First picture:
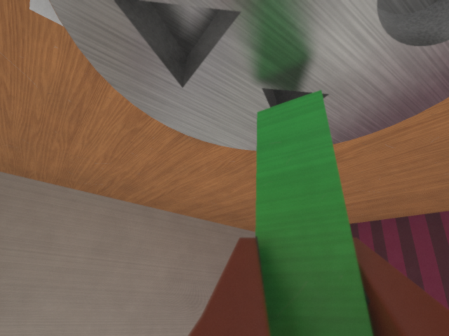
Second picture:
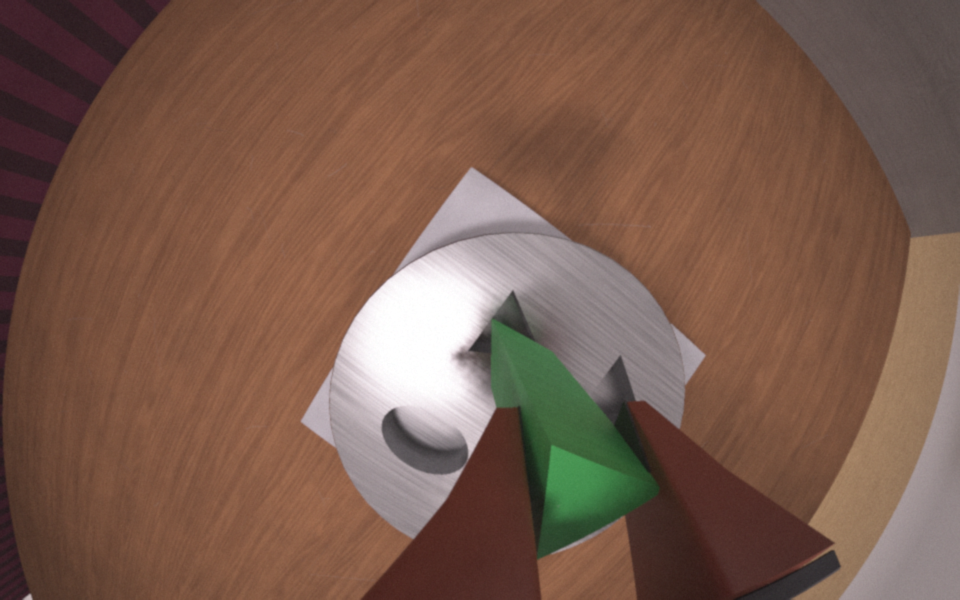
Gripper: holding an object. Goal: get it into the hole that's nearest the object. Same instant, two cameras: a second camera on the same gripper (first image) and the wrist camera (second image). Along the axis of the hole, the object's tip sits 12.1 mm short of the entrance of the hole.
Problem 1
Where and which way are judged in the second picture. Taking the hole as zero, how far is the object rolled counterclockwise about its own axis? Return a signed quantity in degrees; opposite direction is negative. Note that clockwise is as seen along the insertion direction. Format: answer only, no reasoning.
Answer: 36
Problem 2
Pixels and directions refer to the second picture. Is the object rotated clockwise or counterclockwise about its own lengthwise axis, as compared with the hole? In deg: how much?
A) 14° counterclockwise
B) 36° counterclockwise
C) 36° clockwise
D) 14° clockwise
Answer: B
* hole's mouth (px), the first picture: (289, 105)
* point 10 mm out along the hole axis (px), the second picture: (510, 337)
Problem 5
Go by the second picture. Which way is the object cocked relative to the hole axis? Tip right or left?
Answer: left
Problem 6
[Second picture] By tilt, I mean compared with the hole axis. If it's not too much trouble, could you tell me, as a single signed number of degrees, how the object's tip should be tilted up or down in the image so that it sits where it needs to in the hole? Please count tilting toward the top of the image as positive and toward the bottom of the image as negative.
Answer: -4°
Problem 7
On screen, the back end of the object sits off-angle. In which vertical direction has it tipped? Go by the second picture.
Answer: Down
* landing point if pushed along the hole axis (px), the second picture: (509, 346)
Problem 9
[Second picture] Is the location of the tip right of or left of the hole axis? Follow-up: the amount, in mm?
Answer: right, 0.8 mm
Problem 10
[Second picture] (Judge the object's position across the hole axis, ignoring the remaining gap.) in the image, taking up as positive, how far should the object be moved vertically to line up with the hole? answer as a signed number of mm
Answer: +6.4 mm
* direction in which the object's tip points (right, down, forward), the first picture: [0.07, -0.81, 0.58]
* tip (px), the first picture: (293, 114)
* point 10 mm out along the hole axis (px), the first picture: (291, 119)
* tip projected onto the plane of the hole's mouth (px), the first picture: (290, 96)
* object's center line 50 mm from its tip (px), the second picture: (537, 402)
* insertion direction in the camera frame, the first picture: [0.01, -0.85, 0.52]
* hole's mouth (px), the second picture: (508, 333)
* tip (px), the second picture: (512, 352)
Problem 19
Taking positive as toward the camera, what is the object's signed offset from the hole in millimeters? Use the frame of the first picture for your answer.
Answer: +6.4 mm
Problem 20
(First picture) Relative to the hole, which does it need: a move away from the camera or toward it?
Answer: away
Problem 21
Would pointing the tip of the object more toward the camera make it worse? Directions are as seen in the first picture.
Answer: No
